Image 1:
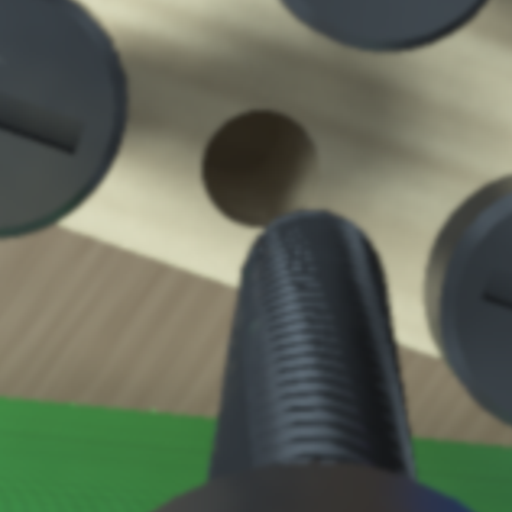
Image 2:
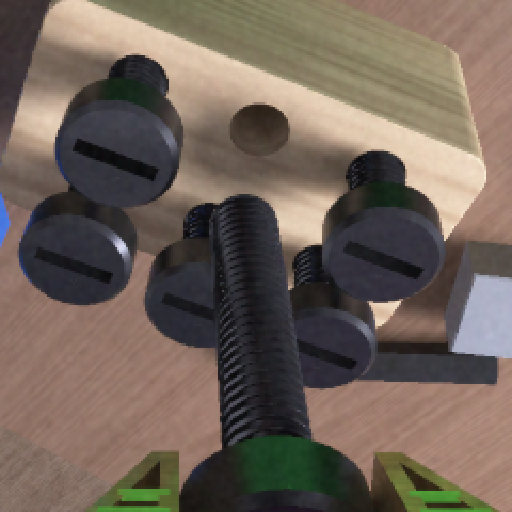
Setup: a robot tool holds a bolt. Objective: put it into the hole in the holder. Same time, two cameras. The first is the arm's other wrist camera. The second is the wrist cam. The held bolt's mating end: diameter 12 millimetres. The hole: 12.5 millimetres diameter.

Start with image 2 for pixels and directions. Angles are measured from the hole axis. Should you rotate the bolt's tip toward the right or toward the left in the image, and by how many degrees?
Toward the right, 6°
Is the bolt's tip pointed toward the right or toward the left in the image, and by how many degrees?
Toward the left, 6°
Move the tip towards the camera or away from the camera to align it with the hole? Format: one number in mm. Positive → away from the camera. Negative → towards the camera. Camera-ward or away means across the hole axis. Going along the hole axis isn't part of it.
4.0
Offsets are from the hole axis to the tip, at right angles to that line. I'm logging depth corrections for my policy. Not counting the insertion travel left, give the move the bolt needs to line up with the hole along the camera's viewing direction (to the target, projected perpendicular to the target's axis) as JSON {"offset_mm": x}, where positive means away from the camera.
{"offset_mm": 4.0}
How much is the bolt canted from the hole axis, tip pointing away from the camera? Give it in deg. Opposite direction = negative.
5
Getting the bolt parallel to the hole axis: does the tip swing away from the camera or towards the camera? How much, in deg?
Towards, 5 deg
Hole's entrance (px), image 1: [260, 168]
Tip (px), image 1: [312, 278]
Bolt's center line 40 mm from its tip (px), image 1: [312, 479]
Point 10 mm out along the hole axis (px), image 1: [268, 182]
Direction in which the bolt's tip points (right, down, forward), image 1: [0.00, -0.03, 1.00]
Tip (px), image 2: [243, 222]
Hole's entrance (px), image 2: [259, 130]
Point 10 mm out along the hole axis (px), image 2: [257, 156]
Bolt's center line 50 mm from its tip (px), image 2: [264, 417]
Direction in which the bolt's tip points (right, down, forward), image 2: [0.01, -0.58, 0.82]
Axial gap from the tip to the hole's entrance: 38.2 mm
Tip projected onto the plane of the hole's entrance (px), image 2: [253, 112]
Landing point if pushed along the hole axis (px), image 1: [273, 207]
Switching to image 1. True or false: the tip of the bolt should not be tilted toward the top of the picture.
True
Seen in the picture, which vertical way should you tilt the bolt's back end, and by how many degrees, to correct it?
Up, 5°
